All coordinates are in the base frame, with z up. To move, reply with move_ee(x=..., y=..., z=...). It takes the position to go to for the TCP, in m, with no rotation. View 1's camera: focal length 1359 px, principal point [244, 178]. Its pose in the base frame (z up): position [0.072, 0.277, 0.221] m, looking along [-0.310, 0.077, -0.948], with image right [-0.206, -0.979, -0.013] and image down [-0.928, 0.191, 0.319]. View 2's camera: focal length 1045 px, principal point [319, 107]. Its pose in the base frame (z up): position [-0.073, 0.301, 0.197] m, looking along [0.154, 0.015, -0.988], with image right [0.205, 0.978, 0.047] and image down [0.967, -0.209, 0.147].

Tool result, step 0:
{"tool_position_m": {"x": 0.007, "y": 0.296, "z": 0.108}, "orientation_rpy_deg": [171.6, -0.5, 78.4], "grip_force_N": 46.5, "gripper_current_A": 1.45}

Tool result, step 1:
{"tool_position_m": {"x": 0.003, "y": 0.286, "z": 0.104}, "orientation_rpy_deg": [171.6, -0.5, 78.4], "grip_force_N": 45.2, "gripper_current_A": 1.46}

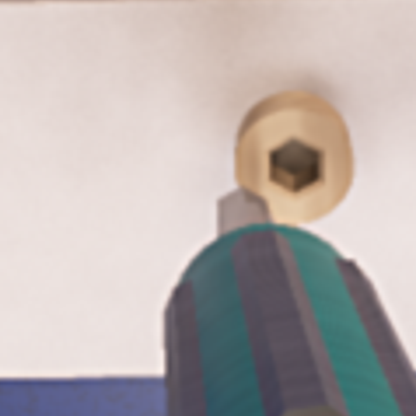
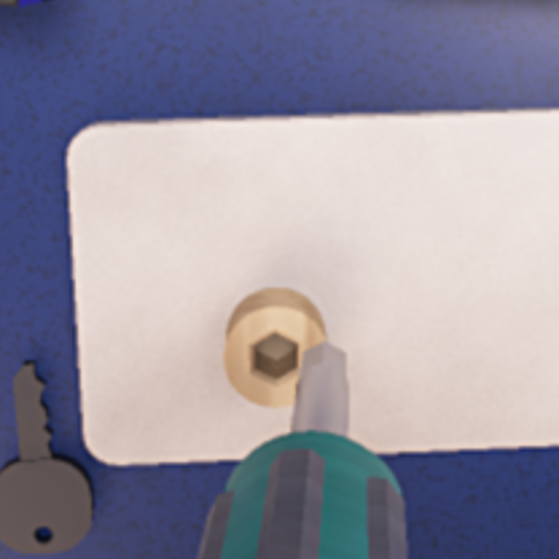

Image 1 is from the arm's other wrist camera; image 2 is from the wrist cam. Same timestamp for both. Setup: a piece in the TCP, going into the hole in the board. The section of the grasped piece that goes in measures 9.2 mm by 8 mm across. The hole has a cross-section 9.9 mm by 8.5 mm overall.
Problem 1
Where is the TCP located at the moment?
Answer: {"x": 0.003, "y": 0.286, "z": 0.104}
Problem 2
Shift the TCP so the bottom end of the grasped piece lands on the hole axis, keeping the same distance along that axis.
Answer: move_ee(x=0.005, y=0.277, z=0.104)
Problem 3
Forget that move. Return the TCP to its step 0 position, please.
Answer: move_ee(x=0.007, y=0.296, z=0.108)
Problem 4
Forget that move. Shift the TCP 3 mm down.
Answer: move_ee(x=0.003, y=0.286, z=0.101)
